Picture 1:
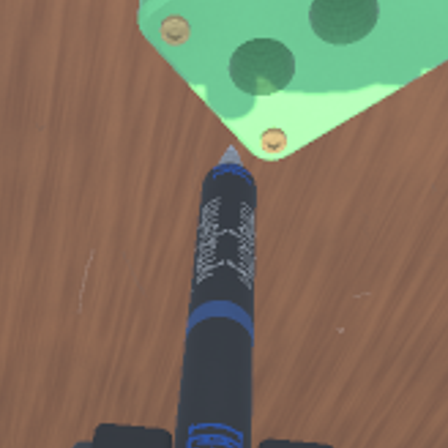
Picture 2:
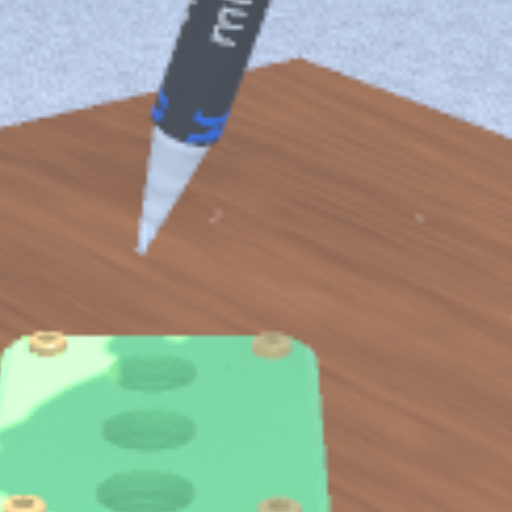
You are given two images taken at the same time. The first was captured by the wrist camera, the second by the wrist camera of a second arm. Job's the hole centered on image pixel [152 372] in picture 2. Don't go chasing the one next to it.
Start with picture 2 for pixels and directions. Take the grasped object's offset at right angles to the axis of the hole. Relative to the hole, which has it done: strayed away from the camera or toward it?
away
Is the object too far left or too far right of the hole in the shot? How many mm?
Left, 1.3 mm
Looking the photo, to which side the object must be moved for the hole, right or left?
Right
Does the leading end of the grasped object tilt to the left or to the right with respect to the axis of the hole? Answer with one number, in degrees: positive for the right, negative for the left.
-17.3
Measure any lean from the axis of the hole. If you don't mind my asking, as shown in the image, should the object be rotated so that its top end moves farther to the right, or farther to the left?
Its top end should move 17.3° farther to the left.
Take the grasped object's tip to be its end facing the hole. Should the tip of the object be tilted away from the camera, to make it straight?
No
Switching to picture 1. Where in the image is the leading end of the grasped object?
[231, 147]
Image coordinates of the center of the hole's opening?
[262, 67]
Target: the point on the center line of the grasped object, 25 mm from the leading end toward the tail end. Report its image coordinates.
[227, 210]
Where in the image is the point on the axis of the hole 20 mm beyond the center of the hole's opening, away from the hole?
[264, 154]
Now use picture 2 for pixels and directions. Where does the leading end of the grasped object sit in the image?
[140, 251]
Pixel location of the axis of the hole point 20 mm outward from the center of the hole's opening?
[151, 208]
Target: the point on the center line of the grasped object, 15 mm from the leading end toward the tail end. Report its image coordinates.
[179, 143]
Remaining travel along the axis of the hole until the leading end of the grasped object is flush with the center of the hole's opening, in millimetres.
12.0 mm
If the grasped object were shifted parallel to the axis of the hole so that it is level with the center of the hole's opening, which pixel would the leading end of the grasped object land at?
[140, 347]
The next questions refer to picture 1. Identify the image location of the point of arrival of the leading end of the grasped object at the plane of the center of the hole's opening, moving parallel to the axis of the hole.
[231, 97]
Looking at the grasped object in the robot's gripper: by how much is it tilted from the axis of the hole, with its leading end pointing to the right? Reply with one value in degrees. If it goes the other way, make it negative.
+1.1
